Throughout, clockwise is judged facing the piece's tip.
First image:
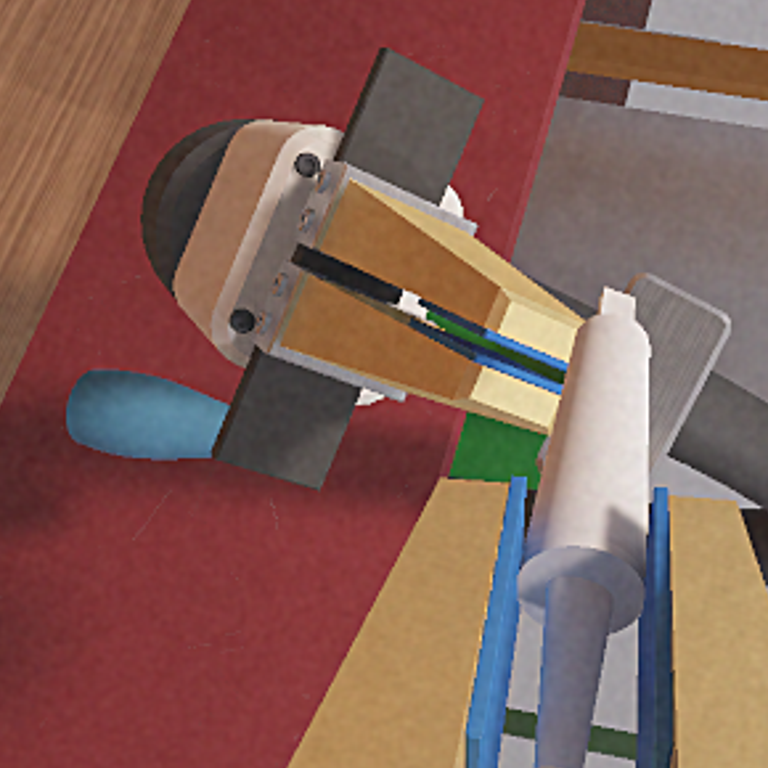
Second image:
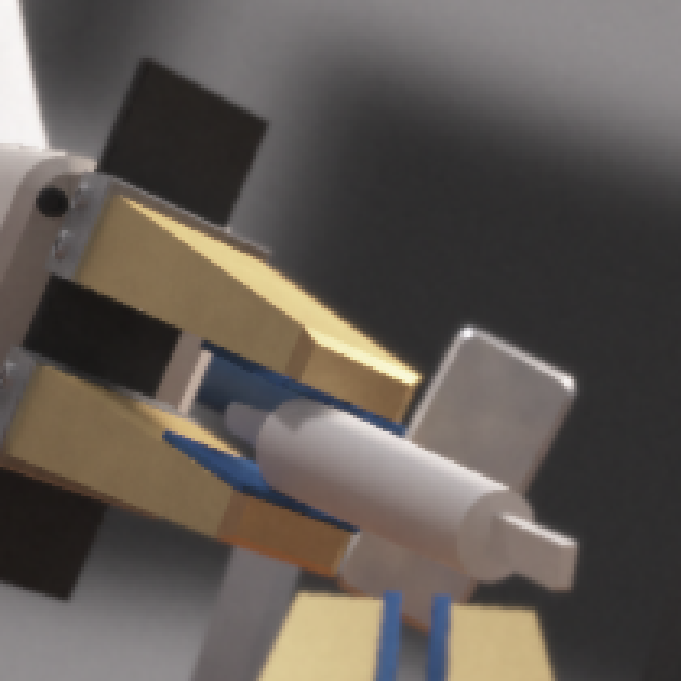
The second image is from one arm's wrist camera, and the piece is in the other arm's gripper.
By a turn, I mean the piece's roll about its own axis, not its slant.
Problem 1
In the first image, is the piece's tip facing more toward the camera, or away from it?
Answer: Away

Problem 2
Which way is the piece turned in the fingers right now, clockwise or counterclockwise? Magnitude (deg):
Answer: Counterclockwise, 16°
